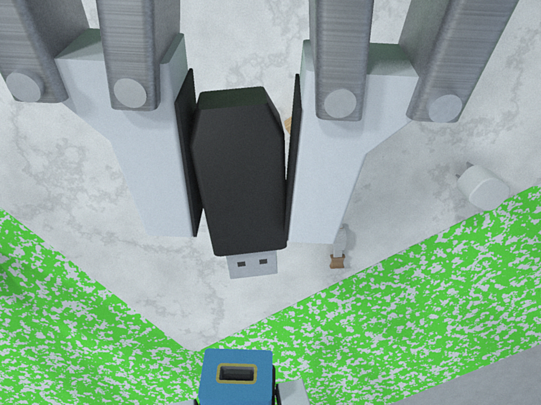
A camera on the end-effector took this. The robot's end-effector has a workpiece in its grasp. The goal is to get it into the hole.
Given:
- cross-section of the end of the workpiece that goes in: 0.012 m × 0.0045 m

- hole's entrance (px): (236, 373)
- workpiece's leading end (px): (253, 269)
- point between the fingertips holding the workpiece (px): (242, 218)
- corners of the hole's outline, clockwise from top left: (220, 365), (254, 366), (253, 381), (218, 380)
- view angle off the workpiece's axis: 38 deg
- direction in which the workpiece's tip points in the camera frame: [0.04, 0.74, 0.67]
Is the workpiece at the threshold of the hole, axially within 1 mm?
no
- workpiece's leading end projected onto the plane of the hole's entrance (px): (256, 375)
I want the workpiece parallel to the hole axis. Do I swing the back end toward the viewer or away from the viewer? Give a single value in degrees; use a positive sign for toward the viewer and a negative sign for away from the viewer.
1
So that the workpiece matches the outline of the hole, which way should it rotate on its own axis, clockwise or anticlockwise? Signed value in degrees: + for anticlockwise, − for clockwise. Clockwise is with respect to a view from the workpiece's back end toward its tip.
-8
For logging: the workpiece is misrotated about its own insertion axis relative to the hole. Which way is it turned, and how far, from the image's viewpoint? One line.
counterclockwise 8 degrees
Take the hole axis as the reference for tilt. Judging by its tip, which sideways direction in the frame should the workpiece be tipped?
Left
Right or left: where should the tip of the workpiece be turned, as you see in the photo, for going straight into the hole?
left
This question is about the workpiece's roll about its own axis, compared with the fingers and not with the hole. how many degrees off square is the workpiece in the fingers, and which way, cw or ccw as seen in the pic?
8° ccw
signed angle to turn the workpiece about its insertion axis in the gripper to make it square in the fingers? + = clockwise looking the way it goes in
+8°
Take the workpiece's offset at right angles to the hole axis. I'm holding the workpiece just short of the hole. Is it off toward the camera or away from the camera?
It's off toward the camera.
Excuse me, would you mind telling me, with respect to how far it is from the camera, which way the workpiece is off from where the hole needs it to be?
Too near the camera
